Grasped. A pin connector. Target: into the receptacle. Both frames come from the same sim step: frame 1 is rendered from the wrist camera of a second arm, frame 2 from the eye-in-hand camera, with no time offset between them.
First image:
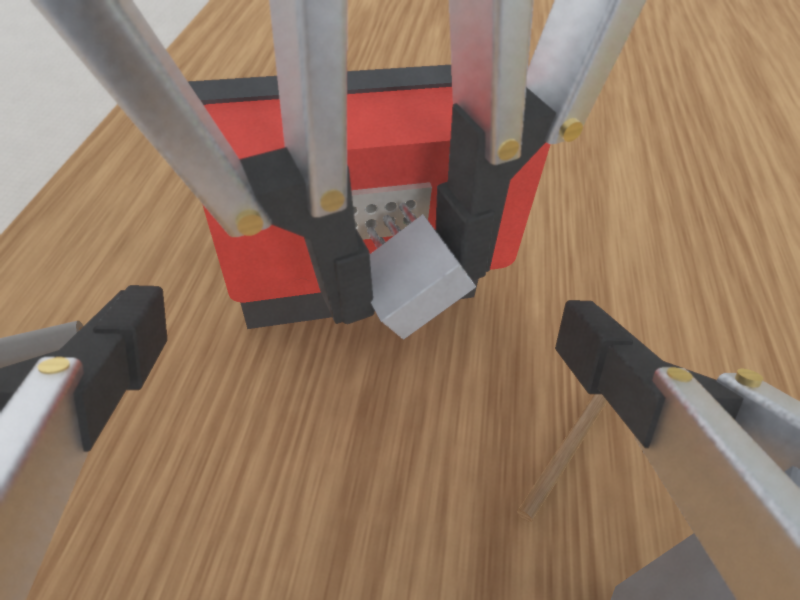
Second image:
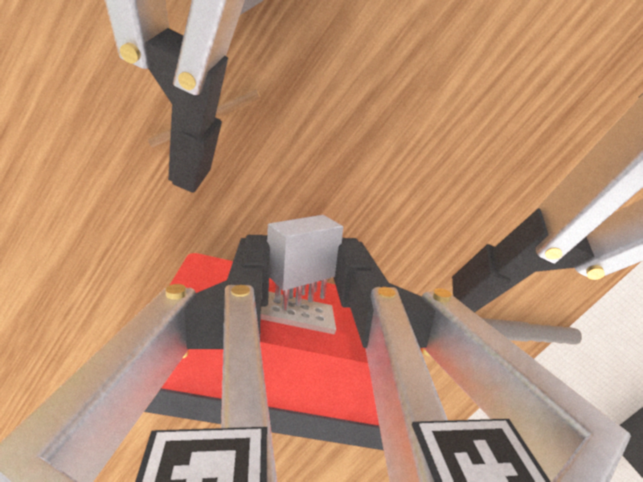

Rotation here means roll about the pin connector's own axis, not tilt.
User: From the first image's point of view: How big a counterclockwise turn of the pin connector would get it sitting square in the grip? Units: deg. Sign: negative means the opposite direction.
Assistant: -28

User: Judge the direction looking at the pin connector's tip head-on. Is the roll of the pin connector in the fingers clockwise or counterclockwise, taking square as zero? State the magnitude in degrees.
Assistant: Clockwise, 28°

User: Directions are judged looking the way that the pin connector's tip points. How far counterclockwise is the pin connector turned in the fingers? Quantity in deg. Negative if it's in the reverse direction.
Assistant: 28

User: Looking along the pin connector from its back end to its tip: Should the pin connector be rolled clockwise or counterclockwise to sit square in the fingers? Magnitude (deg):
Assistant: Clockwise, 28°
